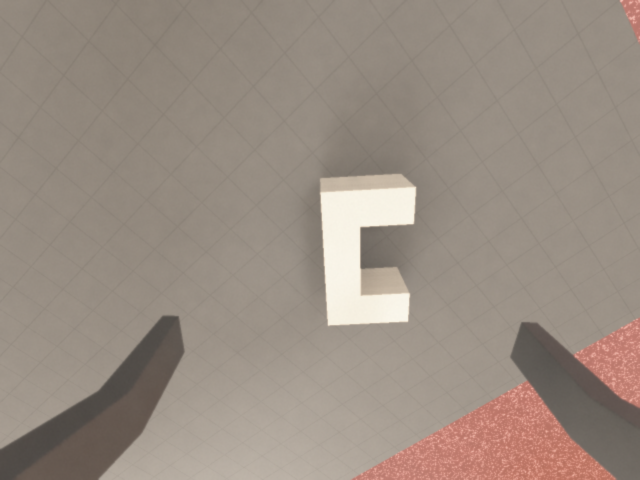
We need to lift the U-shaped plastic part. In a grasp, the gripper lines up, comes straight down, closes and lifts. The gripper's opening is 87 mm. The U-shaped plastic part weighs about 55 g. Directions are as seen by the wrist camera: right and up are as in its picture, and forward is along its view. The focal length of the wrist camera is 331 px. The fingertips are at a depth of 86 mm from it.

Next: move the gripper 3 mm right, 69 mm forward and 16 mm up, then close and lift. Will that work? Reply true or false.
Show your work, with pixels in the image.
Open fingertips: (250, 258) and (436, 262)
Their height above the table: 35 mm
Way in: clear.
Between the pads: nothing. They close 6 mm short of it.
Answer: false
